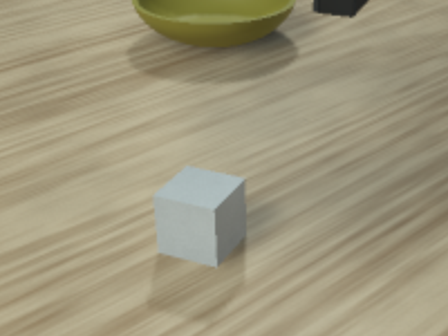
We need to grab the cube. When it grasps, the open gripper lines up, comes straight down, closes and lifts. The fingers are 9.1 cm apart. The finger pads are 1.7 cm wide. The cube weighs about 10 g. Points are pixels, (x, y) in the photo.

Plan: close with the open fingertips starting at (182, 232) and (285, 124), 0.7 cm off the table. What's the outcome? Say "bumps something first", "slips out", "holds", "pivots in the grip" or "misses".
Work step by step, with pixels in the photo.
Way in: a finger hits the cube at (200, 200).
Answer: bumps something first
